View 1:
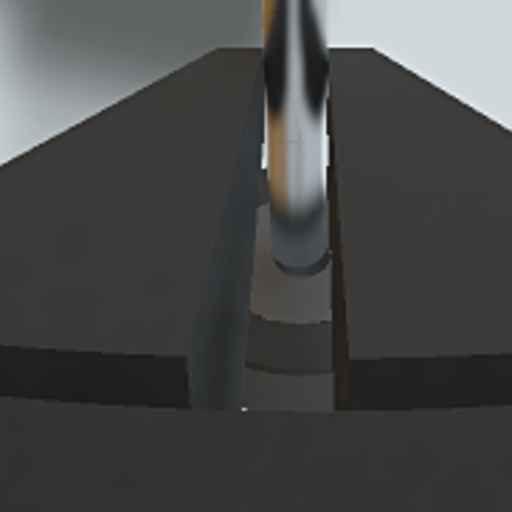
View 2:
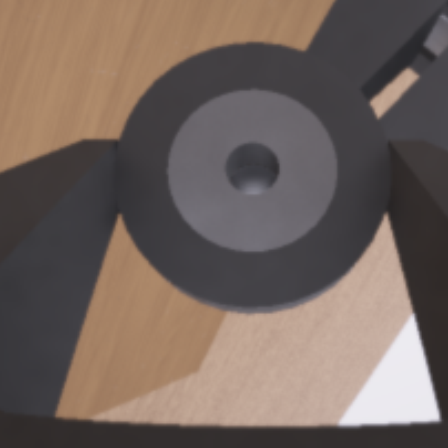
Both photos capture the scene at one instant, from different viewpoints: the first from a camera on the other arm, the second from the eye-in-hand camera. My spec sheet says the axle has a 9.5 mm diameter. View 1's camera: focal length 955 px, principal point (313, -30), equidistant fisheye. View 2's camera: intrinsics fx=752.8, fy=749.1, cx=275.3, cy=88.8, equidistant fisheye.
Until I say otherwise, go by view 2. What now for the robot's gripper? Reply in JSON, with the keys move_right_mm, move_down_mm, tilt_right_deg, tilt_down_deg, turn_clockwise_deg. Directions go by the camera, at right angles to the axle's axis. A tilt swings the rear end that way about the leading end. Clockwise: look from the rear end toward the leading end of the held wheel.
{"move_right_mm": -0.2, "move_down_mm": -0.9, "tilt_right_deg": 0, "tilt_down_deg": 0, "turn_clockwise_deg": 0}
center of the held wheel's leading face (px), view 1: (302, 256)
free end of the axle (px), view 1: (298, 247)
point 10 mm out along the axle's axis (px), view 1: (298, 284)
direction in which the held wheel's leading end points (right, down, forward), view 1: [0.00, -0.86, -0.51]
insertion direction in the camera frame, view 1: [0.00, -0.86, -0.50]
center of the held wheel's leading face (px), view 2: (253, 187)
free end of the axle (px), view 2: (253, 187)
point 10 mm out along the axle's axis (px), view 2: (252, 173)
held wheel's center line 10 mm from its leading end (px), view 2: (252, 174)
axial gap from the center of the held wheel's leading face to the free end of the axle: 3 mm
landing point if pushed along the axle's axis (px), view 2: (253, 191)
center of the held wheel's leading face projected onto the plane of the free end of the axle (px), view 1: (302, 245)
